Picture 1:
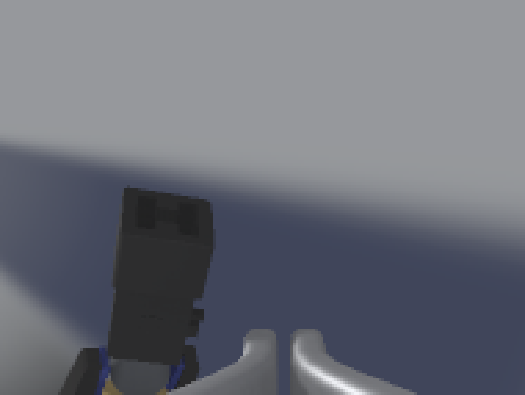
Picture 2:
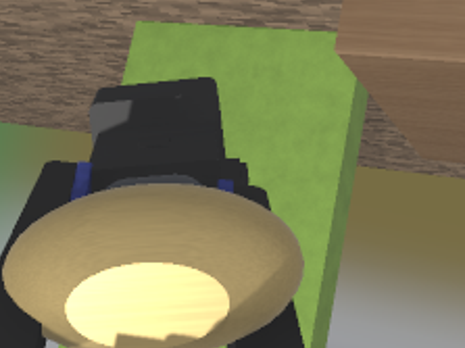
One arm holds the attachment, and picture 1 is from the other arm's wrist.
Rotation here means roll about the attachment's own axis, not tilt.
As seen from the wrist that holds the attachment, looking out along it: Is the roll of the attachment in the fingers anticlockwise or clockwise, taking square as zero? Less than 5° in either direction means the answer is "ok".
anticlockwise
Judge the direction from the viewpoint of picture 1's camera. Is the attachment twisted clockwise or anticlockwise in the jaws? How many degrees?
clockwise, 13°
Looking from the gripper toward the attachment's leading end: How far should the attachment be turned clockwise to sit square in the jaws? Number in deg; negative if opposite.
13
